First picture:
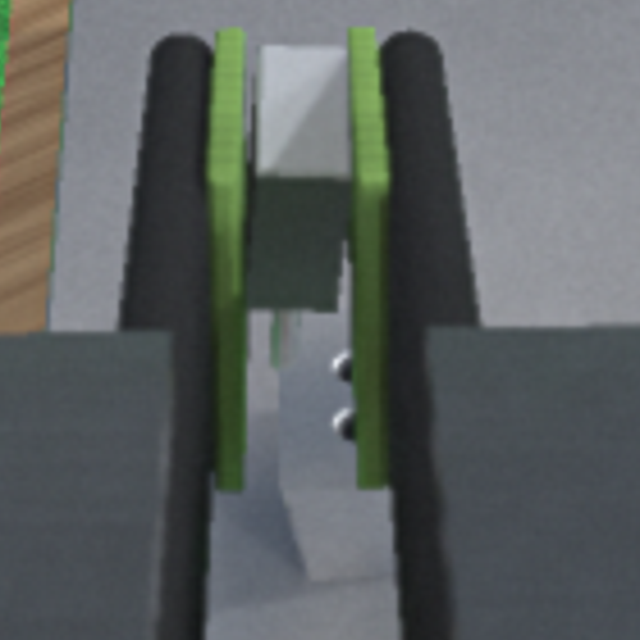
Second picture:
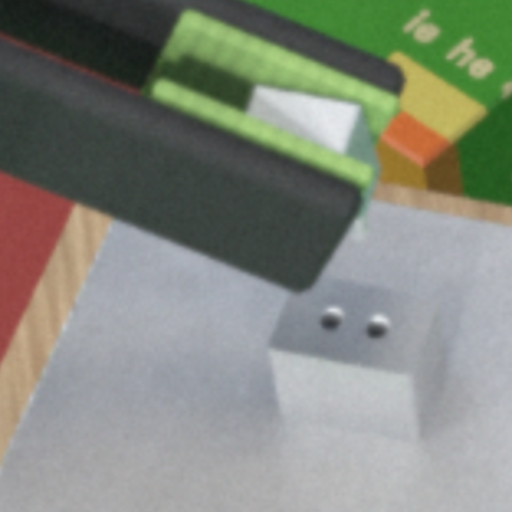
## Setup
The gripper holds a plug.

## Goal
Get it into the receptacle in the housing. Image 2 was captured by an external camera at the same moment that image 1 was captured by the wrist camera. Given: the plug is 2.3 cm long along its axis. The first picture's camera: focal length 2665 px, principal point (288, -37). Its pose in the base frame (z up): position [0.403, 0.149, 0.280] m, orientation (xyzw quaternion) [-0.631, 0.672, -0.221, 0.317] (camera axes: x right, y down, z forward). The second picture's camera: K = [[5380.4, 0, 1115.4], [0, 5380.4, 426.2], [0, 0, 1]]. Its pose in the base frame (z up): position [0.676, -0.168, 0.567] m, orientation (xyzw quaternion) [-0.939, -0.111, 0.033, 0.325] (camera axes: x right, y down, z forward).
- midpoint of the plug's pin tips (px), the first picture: (282, 329)
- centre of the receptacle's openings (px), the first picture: (352, 395)
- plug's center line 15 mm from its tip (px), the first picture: (296, 190)
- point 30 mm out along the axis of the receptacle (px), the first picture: (293, 128)
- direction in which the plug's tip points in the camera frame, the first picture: [-0.06, 0.71, 0.70]
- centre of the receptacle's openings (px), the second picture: (353, 323)
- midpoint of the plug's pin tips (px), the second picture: (336, 228)
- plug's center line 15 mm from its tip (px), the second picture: (312, 158)
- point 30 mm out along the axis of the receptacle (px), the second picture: (323, 138)
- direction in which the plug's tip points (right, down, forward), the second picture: [0.03, 0.44, 0.90]
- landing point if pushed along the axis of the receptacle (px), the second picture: (347, 295)
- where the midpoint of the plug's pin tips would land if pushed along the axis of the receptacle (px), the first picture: (305, 421)
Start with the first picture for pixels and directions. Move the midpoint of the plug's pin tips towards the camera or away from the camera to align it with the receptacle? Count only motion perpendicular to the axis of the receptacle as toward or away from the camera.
away
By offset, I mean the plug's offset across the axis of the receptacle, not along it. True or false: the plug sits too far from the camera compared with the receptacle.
False
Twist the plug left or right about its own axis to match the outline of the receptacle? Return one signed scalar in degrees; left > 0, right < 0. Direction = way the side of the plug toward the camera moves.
0
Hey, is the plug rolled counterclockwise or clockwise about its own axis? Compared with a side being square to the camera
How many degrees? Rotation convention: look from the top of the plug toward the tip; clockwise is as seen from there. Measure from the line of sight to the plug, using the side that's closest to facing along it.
5° counterclockwise
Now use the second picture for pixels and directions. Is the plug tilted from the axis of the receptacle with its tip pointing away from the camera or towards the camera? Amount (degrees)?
11° away
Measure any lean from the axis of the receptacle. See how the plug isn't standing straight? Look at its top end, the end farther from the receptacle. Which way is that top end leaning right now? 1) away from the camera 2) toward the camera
2
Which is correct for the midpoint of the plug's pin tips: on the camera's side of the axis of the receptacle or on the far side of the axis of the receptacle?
far side
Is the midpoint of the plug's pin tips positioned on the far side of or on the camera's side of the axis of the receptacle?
far side
